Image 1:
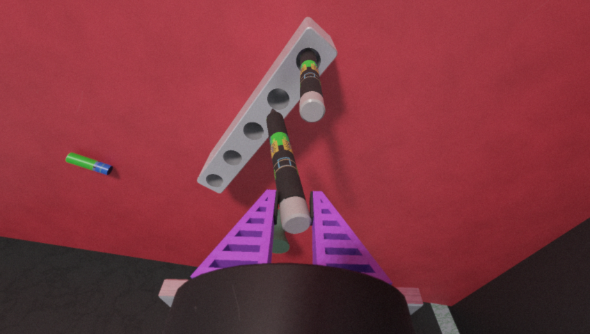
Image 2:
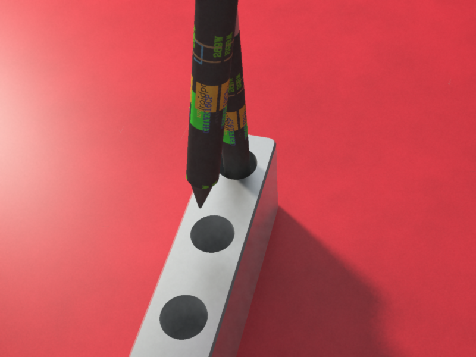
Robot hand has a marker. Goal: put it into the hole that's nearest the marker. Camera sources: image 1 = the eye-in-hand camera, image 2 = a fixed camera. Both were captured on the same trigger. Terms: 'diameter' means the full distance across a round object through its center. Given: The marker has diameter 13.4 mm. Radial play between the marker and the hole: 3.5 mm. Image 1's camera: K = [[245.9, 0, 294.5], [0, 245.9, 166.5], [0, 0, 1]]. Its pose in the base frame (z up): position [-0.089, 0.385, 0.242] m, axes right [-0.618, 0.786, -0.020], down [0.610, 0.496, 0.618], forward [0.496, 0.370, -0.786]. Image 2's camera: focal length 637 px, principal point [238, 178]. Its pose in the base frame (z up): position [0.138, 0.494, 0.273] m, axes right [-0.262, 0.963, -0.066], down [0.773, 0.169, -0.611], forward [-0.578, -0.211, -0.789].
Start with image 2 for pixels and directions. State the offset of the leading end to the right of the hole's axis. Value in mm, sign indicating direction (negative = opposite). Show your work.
Leading end at [200, 207], hole at [212, 233]
Gap along the axis ≈ 21.8 mm
Pushed straight in, it lands at [205, 234]
Its miss has a component of 7.0 px to the left
Scale that way ≈ 2.2 px/mm
Offset = 7.0 / 2.2 = 3.2 mm
So: -3.2
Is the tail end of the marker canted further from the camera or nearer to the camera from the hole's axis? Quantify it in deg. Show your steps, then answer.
Leading end at [200, 207]
50 mm back along its center line: [207, 121]
If it were straight, that would be at [184, 128]
The difference has a component of 5.0 px further from the camera
At about 1.99 px/mm, that's 5.0 / 1.99 = 2.5 mm
Its tail end leans asin(2.5 / 50) = 3° that way, so its leading end points nearer to the camera
So: further, 3°
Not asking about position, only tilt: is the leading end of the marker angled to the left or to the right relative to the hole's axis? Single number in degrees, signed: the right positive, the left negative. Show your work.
Leading end at [200, 207]
50 mm back along its center line: [207, 121]
If it were straight, that would be at [184, 128]
The difference has a component of 23.4 px to the right
At about 2.72 px/mm, that's 23.4 / 2.72 = 8.6 mm
Its tail end leans asin(8.6 / 50) = 10° that way, so its leading end points to the left
So: -10
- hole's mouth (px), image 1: [278, 99]
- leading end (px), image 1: [272, 109]
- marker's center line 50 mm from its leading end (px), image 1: [279, 140]
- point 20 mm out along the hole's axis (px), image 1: [276, 109]
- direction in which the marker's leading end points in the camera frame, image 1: [-0.16, -0.60, 0.78]
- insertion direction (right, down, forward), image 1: [0.02, -0.62, 0.79]
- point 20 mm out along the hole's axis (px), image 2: [207, 208]
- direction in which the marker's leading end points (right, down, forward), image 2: [-0.09, 0.67, 0.73]
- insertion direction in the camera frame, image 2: [0.07, 0.61, 0.79]
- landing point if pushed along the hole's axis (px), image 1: [274, 98]
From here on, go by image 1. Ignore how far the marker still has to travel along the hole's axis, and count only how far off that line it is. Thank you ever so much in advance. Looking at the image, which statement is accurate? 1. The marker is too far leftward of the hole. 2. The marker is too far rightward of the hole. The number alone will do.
1
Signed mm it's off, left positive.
3.2 mm
